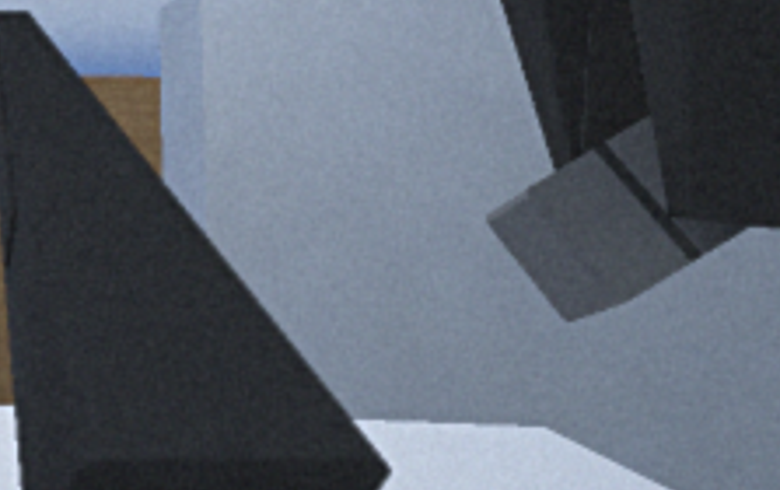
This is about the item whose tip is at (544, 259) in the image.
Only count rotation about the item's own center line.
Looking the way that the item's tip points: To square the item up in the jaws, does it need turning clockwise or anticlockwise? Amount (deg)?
17° anticlockwise
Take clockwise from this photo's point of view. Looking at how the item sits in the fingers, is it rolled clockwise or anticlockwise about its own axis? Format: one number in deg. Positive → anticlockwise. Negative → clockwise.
17
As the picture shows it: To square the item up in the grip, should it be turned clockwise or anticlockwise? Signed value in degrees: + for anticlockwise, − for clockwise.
-17
